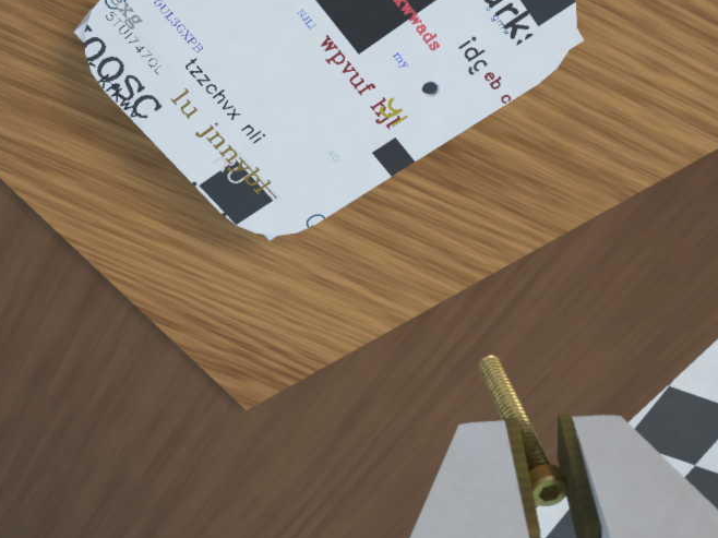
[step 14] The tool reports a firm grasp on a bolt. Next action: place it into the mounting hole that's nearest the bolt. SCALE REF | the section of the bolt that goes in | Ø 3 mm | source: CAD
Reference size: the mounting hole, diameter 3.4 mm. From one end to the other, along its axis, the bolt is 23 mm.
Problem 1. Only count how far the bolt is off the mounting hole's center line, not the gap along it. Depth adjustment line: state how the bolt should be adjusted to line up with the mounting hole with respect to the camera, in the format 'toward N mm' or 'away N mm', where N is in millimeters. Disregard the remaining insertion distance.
toward 2 mm
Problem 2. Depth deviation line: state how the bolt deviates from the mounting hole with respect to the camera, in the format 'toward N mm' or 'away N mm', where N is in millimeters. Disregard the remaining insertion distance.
away 2 mm
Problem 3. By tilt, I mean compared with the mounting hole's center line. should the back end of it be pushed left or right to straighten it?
left
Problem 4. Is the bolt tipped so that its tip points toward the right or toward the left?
Its tip points toward the left.
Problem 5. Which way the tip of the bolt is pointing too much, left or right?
It points too much to the left.
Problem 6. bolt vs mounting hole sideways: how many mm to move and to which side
2 mm, left
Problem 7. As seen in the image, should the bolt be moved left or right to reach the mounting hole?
Left
